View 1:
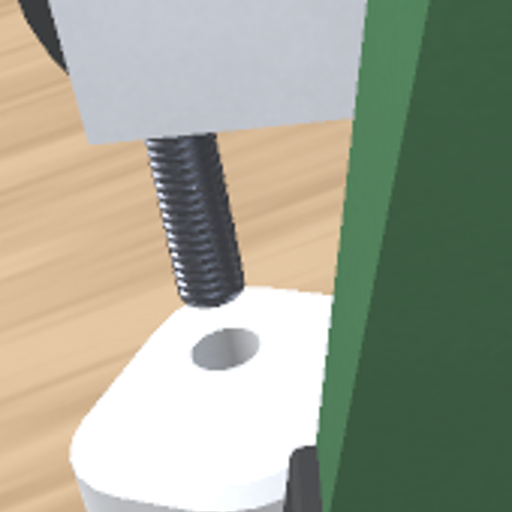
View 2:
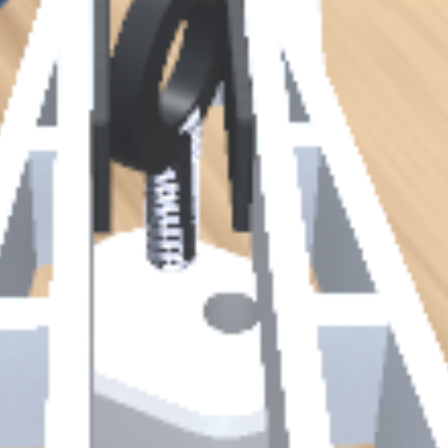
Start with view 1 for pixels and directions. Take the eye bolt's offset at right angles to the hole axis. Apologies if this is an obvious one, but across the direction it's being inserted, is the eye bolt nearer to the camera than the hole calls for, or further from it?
nearer
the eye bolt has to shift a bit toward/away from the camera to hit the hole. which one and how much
away, 7.0 mm
